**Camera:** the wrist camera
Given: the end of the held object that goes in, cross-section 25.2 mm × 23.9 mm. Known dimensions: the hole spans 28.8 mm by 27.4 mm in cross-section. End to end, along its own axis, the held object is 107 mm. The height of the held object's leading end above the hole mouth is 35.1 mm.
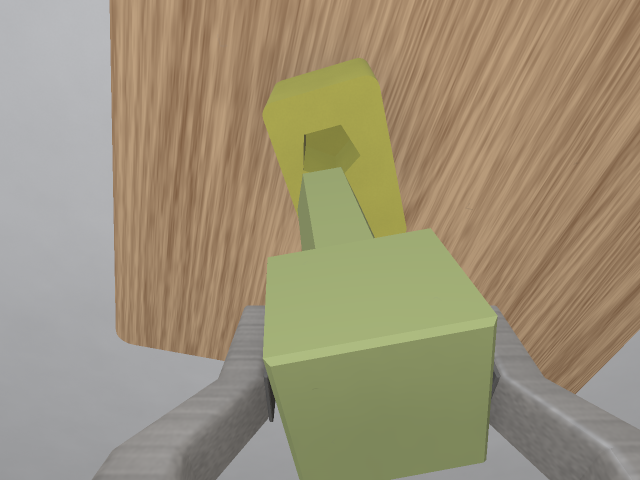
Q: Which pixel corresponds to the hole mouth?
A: [329, 154]

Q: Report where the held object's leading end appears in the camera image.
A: [325, 195]

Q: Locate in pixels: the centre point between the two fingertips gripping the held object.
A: [369, 328]

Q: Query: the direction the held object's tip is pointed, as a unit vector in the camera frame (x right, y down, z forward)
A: [-0.09, -0.47, 0.88]

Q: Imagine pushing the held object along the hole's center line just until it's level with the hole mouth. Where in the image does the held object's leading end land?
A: [325, 162]

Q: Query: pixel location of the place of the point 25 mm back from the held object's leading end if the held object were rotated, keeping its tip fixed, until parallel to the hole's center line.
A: [326, 226]

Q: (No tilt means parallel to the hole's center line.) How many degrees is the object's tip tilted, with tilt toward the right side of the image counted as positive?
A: -5.8°

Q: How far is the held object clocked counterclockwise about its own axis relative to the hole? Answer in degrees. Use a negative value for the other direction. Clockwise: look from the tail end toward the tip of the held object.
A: -7.1

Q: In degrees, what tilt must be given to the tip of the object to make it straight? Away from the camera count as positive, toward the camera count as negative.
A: -5.0°

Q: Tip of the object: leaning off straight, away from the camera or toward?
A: Away

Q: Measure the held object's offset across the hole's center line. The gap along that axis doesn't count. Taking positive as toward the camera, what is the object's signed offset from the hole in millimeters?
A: -4.2 mm

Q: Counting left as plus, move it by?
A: -1.9 mm

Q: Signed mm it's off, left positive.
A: 1.9 mm

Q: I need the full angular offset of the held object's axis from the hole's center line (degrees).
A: 7.7
